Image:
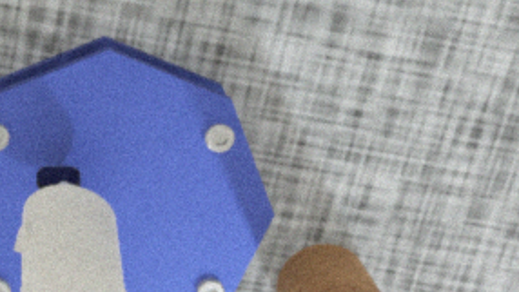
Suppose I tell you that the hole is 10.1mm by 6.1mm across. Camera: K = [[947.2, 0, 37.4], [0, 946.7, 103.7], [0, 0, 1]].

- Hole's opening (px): (58, 179)
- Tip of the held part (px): (68, 188)
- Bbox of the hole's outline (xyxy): [37, 167, 79, 191]
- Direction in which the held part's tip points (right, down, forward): [0.00, -0.48, 0.88]
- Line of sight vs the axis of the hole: 21°
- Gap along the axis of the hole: 5.9 mm
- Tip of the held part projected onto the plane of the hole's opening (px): (67, 178)
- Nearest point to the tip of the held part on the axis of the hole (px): (58, 188)
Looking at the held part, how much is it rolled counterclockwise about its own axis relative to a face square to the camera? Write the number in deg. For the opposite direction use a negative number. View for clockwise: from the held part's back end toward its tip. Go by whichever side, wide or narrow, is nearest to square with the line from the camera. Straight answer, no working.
-25
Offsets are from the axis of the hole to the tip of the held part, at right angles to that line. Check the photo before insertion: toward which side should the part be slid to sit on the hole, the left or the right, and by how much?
The left, 2.1 mm
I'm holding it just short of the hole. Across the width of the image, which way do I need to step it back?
To the left.
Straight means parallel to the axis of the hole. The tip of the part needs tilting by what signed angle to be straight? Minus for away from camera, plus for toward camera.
-12°
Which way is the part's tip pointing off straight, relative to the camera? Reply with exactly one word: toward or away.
toward
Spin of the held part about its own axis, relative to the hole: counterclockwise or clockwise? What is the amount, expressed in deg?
Clockwise, 22°
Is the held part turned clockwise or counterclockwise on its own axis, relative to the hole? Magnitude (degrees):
Clockwise, 22°
